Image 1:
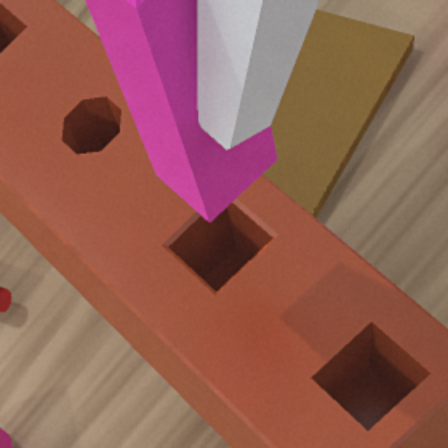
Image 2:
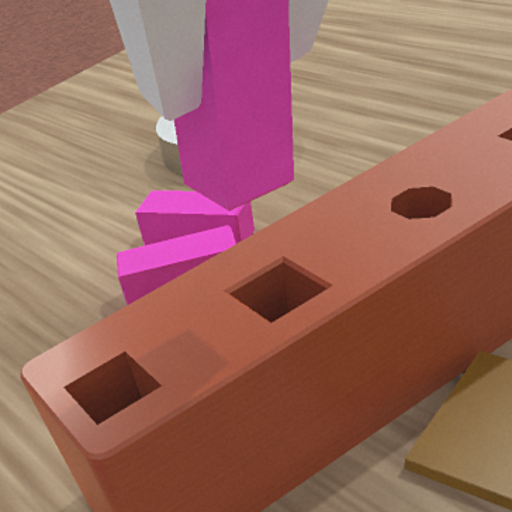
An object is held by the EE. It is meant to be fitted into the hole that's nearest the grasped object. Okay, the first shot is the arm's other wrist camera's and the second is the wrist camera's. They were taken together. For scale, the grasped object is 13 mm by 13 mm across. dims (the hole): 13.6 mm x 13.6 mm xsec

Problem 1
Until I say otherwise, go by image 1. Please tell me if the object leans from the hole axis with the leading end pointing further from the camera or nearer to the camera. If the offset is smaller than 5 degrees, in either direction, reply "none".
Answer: none

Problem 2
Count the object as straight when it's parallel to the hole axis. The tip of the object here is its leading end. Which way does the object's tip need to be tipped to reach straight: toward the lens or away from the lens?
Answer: Away from the lens, by 2.9°.

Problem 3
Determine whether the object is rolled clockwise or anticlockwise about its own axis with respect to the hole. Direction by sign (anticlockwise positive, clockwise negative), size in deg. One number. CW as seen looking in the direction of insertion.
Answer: -1.1

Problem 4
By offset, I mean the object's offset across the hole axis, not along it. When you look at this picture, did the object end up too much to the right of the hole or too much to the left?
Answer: right

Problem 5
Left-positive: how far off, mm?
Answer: -3 mm

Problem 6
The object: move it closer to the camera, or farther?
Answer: Farther

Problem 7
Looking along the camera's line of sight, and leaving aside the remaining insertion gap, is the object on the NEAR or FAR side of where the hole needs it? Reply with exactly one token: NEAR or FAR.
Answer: NEAR

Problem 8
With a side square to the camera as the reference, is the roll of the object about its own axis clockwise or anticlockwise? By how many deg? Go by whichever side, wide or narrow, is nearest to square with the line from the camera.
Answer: anticlockwise, 25.8 degrees
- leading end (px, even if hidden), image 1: [216, 170]
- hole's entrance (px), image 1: [219, 240]
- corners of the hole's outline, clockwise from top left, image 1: [167, 244], [222, 191], [273, 235], [215, 290]
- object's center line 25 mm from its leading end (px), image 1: [170, 17]
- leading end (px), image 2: [238, 185]
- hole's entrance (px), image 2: [277, 288]
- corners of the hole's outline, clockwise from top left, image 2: [228, 290], [282, 258], [327, 285], [271, 320]
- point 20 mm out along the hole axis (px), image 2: [265, 186]
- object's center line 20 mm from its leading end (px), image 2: [224, 43]
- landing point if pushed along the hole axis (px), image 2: [255, 301]
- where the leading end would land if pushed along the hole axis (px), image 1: [239, 257]

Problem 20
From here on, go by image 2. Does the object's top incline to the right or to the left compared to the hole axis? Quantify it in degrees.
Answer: right, 2.7 degrees

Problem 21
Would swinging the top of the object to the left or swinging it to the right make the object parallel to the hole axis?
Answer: left
